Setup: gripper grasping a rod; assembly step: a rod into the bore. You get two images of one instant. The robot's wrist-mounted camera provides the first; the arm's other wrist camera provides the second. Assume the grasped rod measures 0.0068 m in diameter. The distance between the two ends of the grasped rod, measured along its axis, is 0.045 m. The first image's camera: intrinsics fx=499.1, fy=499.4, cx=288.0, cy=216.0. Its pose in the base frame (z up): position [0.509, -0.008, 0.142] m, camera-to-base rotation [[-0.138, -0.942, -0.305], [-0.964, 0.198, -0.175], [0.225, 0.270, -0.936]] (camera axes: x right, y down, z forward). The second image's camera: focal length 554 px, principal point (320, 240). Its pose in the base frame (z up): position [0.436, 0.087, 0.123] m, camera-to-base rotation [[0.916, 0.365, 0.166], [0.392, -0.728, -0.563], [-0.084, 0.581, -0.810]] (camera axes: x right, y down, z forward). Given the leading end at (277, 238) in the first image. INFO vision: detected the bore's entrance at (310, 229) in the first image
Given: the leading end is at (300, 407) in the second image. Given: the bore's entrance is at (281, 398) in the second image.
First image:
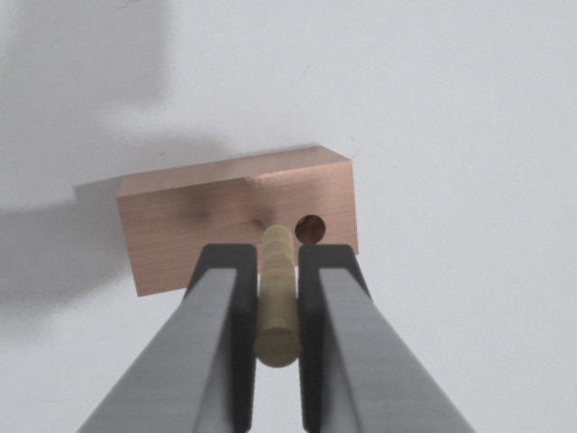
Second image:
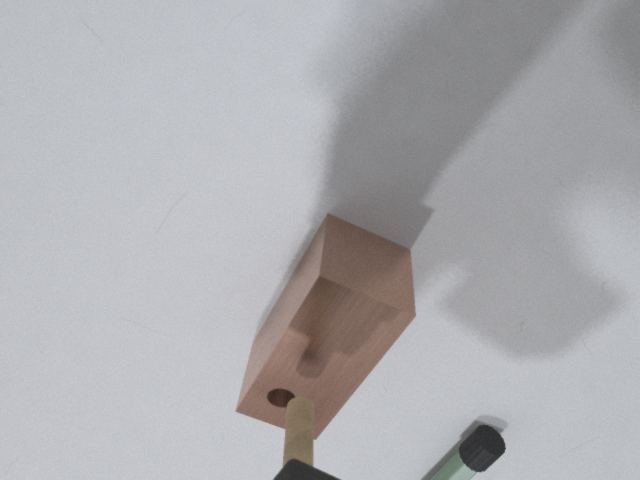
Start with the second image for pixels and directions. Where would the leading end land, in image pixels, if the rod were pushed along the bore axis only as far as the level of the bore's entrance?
(304, 380)
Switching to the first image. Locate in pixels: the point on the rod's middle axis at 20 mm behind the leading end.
(277, 274)
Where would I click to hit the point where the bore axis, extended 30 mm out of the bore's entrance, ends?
(351, 275)
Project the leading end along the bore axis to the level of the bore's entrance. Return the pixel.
(270, 227)
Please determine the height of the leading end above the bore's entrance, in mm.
8.7 mm
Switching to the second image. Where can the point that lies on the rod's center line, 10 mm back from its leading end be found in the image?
(299, 436)
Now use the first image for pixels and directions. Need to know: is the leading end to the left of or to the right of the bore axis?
Left
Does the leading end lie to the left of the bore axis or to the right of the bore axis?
Left
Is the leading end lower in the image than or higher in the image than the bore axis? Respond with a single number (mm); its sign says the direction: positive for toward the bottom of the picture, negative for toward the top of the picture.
-1.3
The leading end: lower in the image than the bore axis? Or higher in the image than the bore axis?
Higher
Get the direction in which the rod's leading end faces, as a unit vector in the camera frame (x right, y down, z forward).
[-0.02, -0.30, 0.95]
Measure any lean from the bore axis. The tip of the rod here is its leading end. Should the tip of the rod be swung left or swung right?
It should be swung left.
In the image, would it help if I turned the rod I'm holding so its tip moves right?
No
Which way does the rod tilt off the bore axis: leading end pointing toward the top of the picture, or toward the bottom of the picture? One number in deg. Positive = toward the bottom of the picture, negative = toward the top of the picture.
-2
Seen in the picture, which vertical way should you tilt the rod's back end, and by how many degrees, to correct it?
Up, 2°
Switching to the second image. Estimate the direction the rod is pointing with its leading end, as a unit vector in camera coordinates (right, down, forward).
[0.00, -0.42, 0.91]
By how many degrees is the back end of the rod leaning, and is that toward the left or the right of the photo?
3°, toward the right.
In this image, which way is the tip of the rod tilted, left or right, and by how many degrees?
Left, 3 degrees
